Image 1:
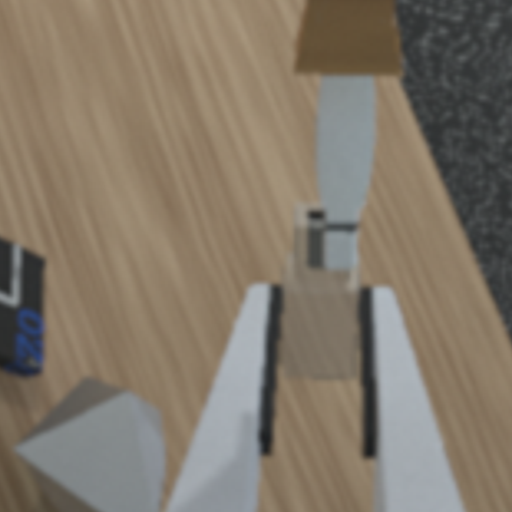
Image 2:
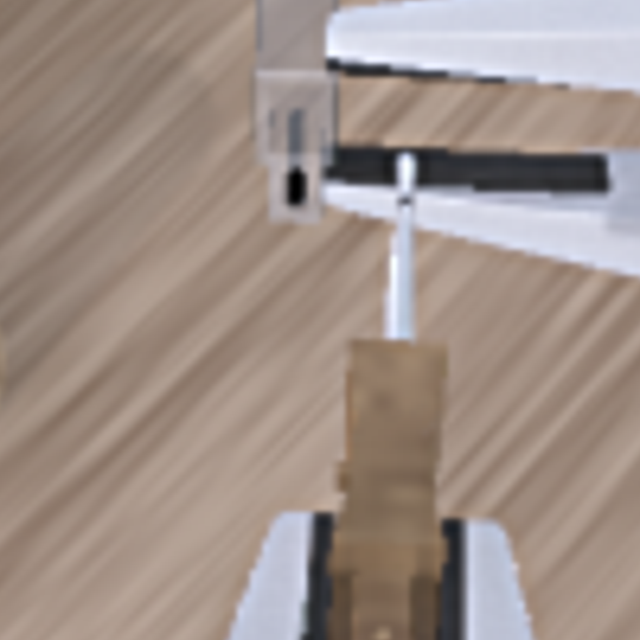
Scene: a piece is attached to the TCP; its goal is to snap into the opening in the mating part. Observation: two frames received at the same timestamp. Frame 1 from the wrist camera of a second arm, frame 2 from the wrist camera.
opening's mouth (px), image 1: (323, 214)
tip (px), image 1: (339, 266)
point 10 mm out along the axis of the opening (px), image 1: (324, 155)
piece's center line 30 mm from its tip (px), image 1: (348, 55)
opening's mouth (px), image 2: (295, 188)
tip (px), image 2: (407, 172)
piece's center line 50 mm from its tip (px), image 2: (385, 593)
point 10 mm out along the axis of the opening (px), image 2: (295, 259)
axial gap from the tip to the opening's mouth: 0.04 cm
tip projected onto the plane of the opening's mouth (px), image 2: (407, 170)
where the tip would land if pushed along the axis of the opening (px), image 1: (339, 268)

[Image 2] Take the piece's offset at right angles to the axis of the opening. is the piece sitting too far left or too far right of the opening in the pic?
too far right

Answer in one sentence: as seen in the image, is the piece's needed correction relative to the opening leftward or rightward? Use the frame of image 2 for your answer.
Its needed correction is leftward.

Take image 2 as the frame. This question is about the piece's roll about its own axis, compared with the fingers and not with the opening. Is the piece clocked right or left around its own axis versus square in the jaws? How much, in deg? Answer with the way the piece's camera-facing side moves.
Hard to tell from this view: somewhere between 13.0° left and 20.0° right. A closer look or another angle would help.

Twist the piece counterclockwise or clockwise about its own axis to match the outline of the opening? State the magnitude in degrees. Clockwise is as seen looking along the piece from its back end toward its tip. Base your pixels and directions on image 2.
Hard to tell from this view: somewhere between 10.0° clockwise and 24.0° counterclockwise. A closer look or another angle would help.

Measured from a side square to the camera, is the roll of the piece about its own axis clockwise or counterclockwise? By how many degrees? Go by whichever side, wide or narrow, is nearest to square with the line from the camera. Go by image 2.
Can't tell exactly from this view: somewhere between 16.0° clockwise and 26.0° counterclockwise. A closer look or another angle would help.

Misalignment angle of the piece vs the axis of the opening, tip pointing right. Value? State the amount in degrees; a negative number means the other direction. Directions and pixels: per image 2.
3.9

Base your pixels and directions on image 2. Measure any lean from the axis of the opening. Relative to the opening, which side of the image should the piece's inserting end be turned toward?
Left

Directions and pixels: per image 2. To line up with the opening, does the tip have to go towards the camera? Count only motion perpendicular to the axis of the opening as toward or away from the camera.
no

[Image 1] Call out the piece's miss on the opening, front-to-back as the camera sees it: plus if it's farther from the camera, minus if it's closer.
-9.3 mm
